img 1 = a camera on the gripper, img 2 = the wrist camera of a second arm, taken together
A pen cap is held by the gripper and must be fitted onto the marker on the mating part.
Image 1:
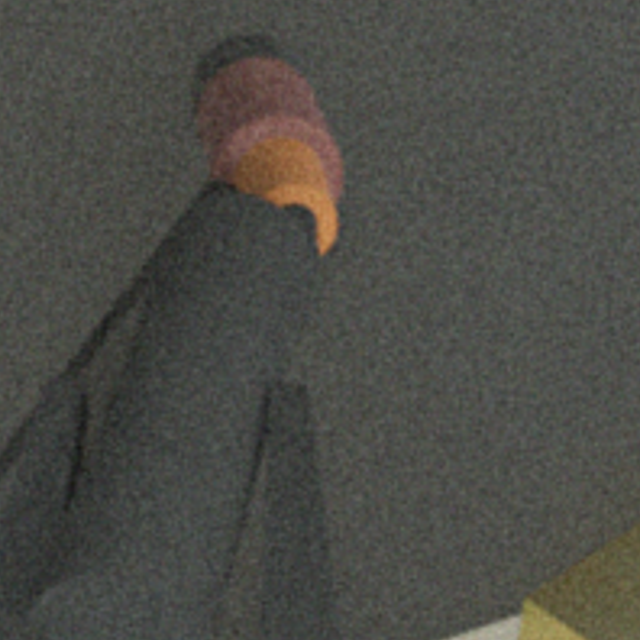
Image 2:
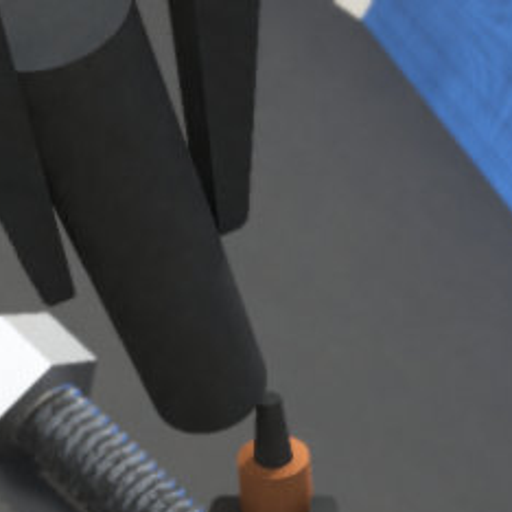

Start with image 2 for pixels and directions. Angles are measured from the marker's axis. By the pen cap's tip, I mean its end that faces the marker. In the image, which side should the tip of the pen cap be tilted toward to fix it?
Left
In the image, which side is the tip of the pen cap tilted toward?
Right
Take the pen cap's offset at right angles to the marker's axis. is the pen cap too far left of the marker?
yes
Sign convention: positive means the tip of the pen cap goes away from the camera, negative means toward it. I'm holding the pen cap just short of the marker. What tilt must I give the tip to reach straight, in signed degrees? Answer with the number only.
-18
